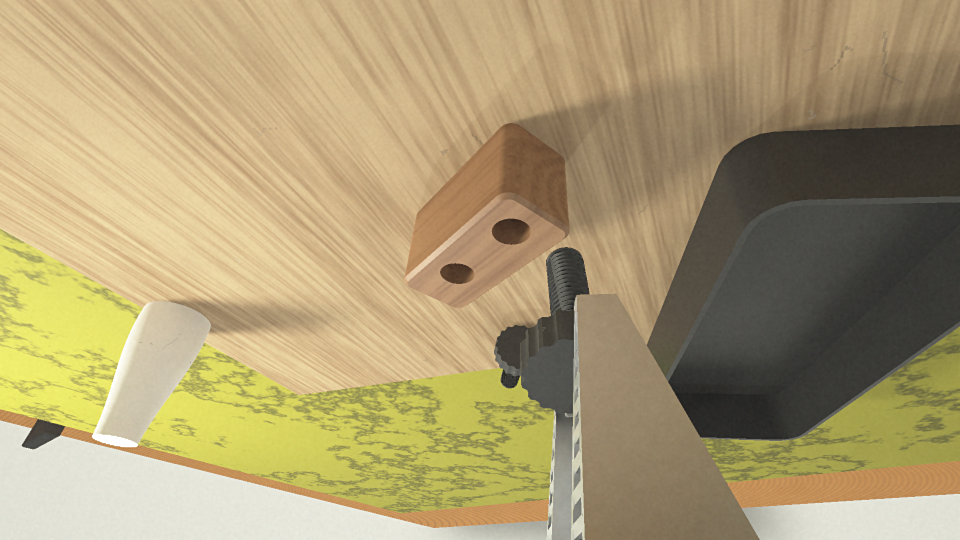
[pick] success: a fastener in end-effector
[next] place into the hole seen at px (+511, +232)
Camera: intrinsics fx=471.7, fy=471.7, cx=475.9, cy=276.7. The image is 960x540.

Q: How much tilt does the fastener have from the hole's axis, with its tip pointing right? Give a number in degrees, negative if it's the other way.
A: -2
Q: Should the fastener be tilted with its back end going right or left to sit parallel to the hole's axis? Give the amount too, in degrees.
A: left, 2°
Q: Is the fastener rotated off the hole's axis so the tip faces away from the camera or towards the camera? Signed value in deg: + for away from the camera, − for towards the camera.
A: +16
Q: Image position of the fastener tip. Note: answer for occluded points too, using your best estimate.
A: [564, 261]
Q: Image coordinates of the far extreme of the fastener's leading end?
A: [564, 275]
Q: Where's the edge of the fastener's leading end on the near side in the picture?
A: [564, 246]
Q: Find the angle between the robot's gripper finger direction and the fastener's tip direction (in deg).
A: 16°
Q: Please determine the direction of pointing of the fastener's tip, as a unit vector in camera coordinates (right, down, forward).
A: [0.07, -0.62, 0.78]
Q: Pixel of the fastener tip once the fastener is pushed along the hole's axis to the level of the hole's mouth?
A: [563, 232]
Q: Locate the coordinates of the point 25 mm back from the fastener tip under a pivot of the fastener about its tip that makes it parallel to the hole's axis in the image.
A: [568, 329]
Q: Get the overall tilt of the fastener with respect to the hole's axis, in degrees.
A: 16°
